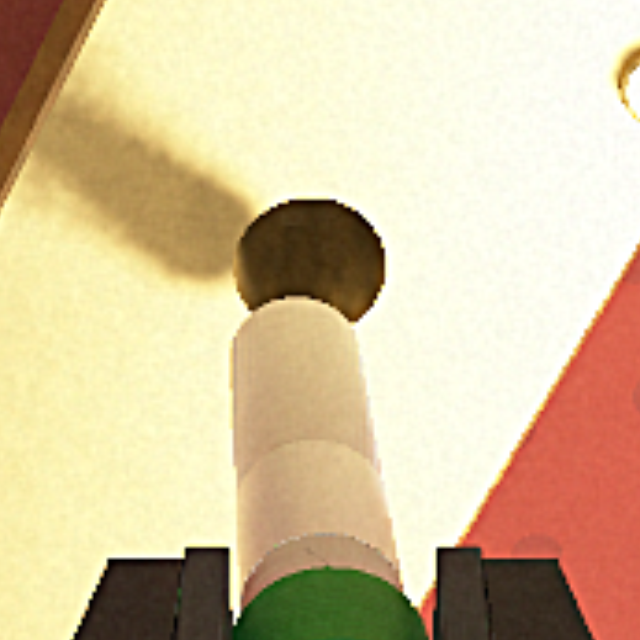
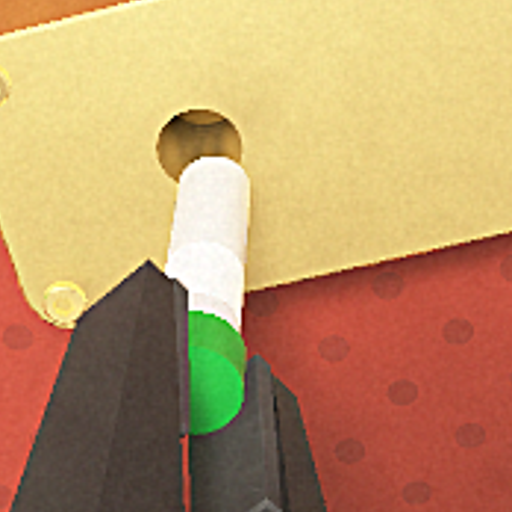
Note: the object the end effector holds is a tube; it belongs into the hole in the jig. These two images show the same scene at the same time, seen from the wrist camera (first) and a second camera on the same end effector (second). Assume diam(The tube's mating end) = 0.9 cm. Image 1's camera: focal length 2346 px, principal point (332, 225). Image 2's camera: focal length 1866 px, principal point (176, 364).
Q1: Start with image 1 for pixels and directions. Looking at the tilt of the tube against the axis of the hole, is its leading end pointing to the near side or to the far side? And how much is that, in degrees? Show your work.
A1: If it were straight, the tube would be seen about 26° from end-on
It's seen about 24° from end-on
Its rear end leans 26 - 24 = 2° to the near side, so its leading end points to the far side
So: 2 deg to the far side
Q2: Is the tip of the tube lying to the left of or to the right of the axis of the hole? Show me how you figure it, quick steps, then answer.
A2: Leading end at (294, 352), hole at (310, 268)
Gap along the axis ≈ 10.6 mm
Pushed straight in, it lands at (288, 287)
Its miss has a component of 23.1 px left
Scale that way ≈ 13.86 px/mm
Offset = 23.1 / 13.86 = 1.7 mm
So: Left
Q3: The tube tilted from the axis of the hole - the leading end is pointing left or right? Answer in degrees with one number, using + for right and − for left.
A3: -1
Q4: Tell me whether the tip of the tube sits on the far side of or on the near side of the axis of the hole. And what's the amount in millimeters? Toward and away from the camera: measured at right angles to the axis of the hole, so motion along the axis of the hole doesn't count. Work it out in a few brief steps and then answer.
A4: Image 1: leading end at (294, 352), hole at (310, 268)
Image 2: leading end at (214, 185), hole at (199, 149)
Let g be the gap along the axis, d the offset away from image 1's camera, and s the offset to the right in image 1
s ≈ -1.7 mm
In image 1 it looks 5.6 mm out along the axis: 0.41 g + 0.91 d + 0.01 s = 5.6
In image 2 it looks 4.4 mm out along the axis: 0.42 g - 0.7 d - 0.58 s = 4.4
Solving: g = 10.5 mm, d = 1.4 mm
So: 1.4 mm to the far side
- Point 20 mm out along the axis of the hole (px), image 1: (324, 396)
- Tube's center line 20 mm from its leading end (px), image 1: (309, 488)
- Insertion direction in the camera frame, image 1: [-0.05, -0.40, 0.92]
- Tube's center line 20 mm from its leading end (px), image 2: (205, 265)
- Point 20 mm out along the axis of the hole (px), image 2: (195, 219)
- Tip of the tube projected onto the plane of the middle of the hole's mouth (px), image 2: (216, 150)
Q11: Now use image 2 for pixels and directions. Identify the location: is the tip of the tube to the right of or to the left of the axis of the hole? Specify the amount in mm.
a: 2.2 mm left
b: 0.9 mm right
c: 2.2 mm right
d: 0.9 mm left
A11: c
